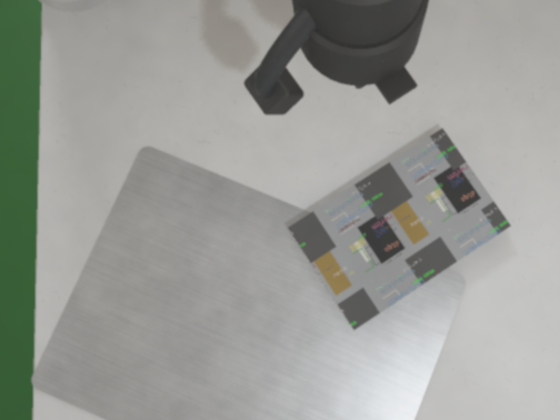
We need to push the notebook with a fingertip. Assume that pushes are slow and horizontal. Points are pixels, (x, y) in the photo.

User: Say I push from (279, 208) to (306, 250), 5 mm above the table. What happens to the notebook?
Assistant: It slides, and turns counterclockwise by about 15° (seen from above).
